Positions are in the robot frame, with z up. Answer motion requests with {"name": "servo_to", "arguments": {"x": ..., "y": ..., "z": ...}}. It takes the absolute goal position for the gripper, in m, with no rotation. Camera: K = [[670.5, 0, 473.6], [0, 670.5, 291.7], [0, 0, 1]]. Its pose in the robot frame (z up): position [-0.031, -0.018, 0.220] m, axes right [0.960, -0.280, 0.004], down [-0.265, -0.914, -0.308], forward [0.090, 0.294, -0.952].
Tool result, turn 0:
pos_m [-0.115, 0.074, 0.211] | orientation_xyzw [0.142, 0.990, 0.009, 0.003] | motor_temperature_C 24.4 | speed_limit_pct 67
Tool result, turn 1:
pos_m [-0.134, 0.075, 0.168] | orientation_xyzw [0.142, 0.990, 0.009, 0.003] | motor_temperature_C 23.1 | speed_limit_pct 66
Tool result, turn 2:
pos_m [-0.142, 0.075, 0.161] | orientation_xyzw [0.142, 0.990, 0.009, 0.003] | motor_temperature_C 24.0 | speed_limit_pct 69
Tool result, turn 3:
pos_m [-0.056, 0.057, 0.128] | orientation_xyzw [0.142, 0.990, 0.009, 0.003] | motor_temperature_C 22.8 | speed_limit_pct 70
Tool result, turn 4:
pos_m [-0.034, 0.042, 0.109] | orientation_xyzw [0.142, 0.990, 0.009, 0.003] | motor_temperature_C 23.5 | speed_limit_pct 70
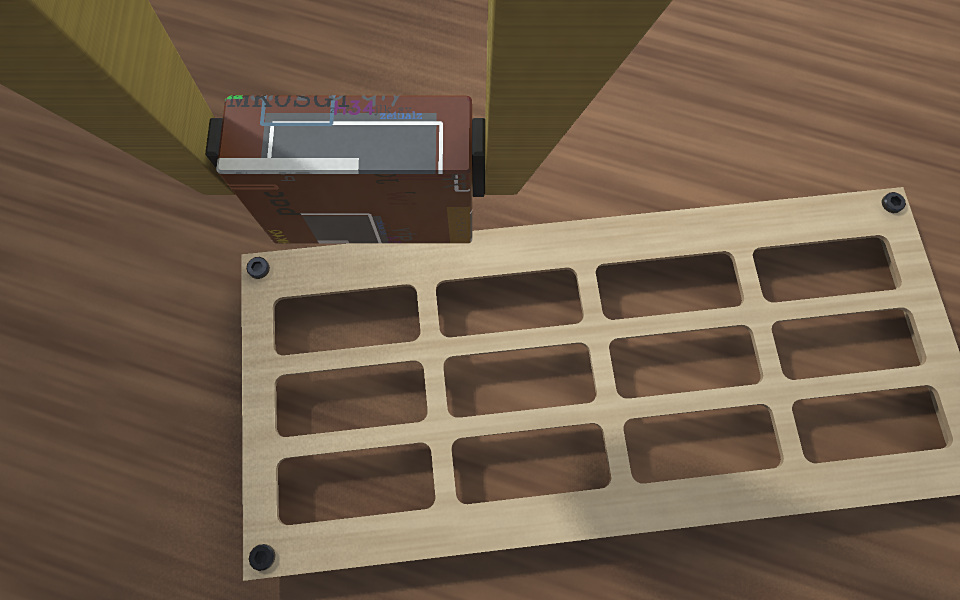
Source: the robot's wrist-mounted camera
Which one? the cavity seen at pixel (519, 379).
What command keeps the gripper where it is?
{"name": "servo_to", "arguments": {"x": -0.034, "y": 0.042, "z": 0.109}}
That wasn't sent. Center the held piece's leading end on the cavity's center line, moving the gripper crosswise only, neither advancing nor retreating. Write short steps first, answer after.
Now at [-0.034, 0.042, 0.109]
Move by [0.027, -0.030, 0.000]
x: -0.034 + 0.027 = -0.007
y: 0.042 - 0.030 = 0.012
z: 0.109 + 0.000 = 0.109
Answer: {"name": "servo_to", "arguments": {"x": -0.007, "y": 0.012, "z": 0.109}}
